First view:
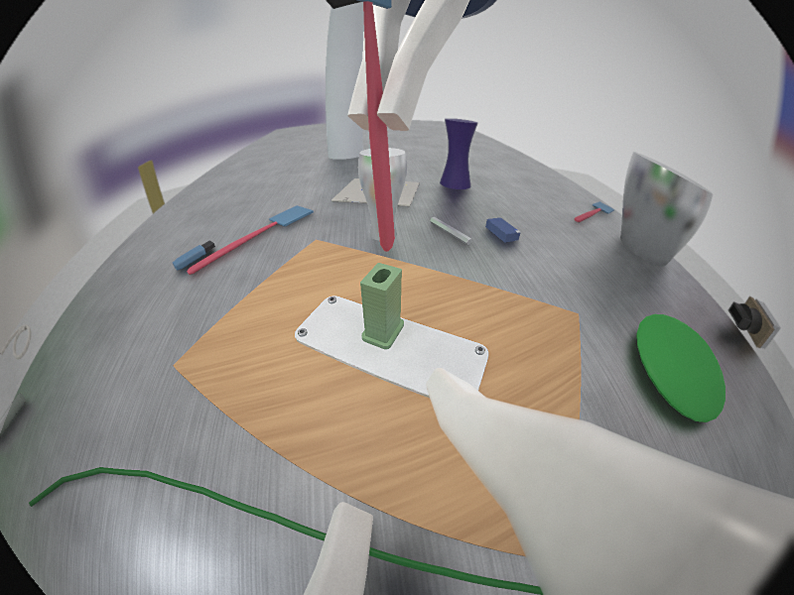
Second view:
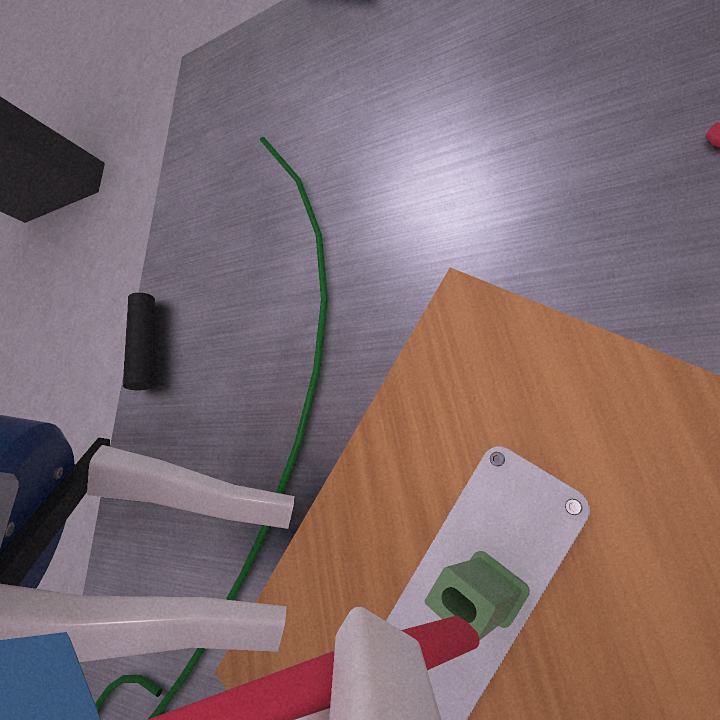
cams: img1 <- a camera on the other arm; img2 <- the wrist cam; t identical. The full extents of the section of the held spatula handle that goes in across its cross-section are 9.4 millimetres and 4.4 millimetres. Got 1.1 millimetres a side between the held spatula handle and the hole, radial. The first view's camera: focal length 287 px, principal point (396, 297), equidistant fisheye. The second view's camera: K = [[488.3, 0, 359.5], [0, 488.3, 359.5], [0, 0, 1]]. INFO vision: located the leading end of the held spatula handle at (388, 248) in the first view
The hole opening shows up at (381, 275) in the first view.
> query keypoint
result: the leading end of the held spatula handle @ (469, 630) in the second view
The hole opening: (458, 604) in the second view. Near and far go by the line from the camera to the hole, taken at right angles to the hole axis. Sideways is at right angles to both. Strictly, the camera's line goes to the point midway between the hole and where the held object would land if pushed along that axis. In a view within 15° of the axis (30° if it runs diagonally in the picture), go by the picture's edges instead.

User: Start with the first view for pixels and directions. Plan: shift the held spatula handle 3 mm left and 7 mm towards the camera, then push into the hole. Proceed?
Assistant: Not yet. Tilt the held spatula handle's back end 3.9 deg right and 2.6 deg away from the camera, pivoting on its leading end. Then make that move, and push it straight in.
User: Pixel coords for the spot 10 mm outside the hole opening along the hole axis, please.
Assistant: (381, 257)
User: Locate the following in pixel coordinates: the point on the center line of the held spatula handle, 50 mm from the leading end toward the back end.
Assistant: (379, 141)
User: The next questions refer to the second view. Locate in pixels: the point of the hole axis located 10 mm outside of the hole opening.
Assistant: (447, 610)
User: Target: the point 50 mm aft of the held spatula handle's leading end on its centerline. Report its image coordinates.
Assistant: (378, 662)
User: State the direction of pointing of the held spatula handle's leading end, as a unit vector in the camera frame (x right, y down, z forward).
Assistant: [0.52, 0.32, 0.79]
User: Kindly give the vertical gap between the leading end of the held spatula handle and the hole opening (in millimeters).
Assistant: 11 mm
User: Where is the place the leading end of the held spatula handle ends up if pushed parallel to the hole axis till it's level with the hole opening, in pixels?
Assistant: (480, 622)
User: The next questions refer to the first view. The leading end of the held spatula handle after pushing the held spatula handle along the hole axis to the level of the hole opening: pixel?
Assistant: (388, 267)
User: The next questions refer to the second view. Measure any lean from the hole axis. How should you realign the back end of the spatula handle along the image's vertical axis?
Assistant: Tilt it down
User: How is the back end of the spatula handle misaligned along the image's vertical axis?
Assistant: Tilted up
